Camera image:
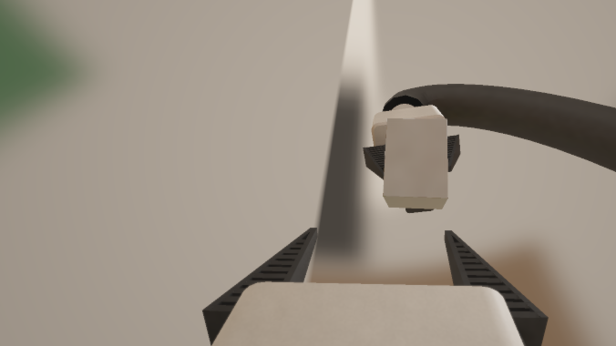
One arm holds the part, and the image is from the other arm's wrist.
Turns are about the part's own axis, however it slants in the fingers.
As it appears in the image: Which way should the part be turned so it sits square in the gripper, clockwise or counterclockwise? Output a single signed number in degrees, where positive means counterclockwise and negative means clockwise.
9
